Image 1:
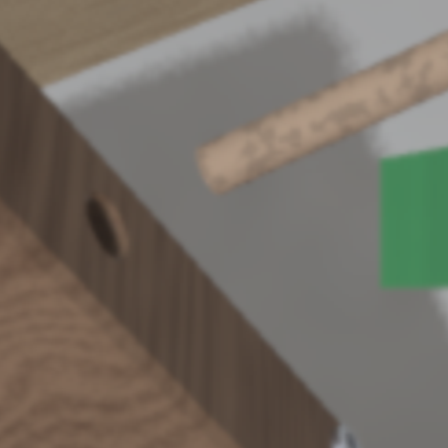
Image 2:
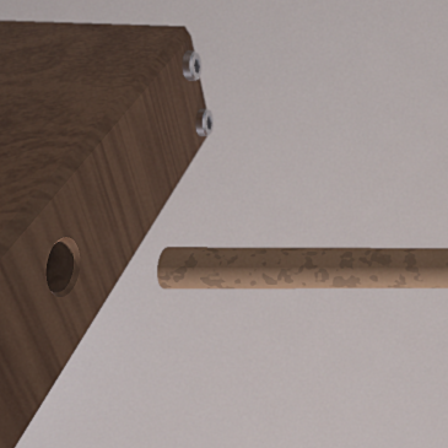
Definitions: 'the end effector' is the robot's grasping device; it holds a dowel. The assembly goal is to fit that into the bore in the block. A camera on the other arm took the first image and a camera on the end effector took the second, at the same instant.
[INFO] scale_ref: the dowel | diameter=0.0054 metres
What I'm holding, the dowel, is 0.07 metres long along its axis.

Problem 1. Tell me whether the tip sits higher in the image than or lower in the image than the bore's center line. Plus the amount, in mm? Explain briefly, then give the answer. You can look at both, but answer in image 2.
Tip at [166, 267], bore at [63, 266]
Gap along the axis ≈ 13.0 mm
Pushed straight in, it lands at [60, 267]
Its miss has a component of 0.7 px toward the bottom of the picture
Scale that way ≈ 7.86 px/mm
Offset = 0.7 / 7.86 = 0.1 mm
=> Lower, 0.1 mm

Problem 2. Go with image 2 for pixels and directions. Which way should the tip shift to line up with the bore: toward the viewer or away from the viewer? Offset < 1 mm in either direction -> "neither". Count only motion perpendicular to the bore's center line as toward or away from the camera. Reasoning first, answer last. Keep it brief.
Image 2: tip at [166, 267], bore at [63, 266]
Image 1: tip at [210, 170], bore at [107, 225]
Let g be the gap along the axis, d the offset away from image 2's camera, and s the offset downward in image 2
s ≈ 0.1 mm
In image 2 it looks 11.1 mm out along the axis: 0.88 g + 0.47 d = 11.1
In image 1 it looks -0.7 mm across the axis (down is positive): 1.0 d - 0.08 s = -0.7
Solving: g = 13.0 mm, d = -0.7 mm
=> neither

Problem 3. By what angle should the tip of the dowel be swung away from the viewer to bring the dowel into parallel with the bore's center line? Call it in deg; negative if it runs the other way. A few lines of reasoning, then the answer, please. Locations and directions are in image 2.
If it were straight, the dowel would be seen about 68° from end-on
It's seen about 68° from end-on
Its back end leans 68 - 68 = 0°
=> 0

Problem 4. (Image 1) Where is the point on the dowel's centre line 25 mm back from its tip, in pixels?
[425, 70]

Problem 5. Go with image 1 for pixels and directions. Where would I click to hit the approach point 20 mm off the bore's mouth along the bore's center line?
[272, 149]

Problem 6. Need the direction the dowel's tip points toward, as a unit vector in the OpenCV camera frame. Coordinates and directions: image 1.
[-0.88, 0.39, 0.28]

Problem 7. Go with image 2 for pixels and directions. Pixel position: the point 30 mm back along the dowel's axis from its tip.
[398, 268]

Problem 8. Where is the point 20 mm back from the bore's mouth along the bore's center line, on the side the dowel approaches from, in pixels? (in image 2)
[223, 267]

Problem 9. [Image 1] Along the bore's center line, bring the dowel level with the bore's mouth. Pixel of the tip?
[104, 219]
